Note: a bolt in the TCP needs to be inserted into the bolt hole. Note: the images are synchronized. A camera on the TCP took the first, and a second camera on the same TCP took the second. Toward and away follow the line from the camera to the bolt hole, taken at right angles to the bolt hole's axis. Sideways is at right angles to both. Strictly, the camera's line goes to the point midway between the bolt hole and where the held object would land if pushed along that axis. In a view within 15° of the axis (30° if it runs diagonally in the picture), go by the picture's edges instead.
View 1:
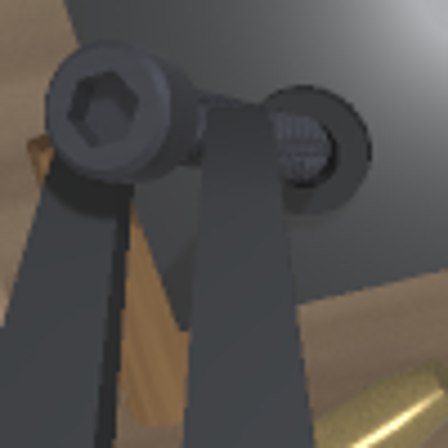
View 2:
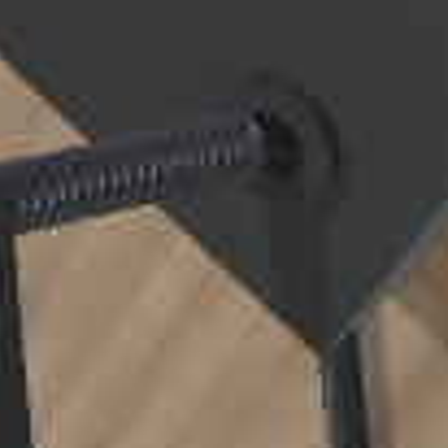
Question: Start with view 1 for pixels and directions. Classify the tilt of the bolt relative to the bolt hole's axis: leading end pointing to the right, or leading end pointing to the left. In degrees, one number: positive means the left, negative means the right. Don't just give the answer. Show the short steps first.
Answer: Leading end at (298, 149)
30 mm back along its center line: (165, 122)
If it were straight, that would be at (218, 270)
The difference has a component of 54.5 px to the left
At about 13.57 px/mm, that's 54.5 / 13.57 = 4.0 mm
Its rear end leans asin(4.0 / 30) = 8° that way, so its leading end points to the right
Answer: -8
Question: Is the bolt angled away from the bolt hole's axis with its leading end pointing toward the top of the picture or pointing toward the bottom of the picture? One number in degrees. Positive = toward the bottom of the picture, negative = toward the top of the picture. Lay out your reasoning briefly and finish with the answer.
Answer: Leading end at (298, 149)
30 mm back along its center line: (165, 122)
If it were straight, that would be at (218, 270)
The difference has a component of 136.5 px toward the top of the picture
At about 13.27 px/mm, that's 136.5 / 13.27 = 10.3 mm
Its rear end leans asin(10.3 / 30) = 20° that way, so its leading end points toward the bottom of the picture
Answer: +20
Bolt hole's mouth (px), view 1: (303, 154)
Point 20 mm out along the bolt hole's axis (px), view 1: (255, 228)
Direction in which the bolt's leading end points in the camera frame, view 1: [0.23, 0.19, 0.95]
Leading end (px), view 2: (245, 146)
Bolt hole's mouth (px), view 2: (270, 145)
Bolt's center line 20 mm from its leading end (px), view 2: (32, 193)
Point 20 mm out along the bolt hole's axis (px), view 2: (120, 261)
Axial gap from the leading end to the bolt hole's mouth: 2.4 mm
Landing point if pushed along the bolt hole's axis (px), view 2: (262, 133)
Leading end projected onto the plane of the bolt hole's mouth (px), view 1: (303, 141)
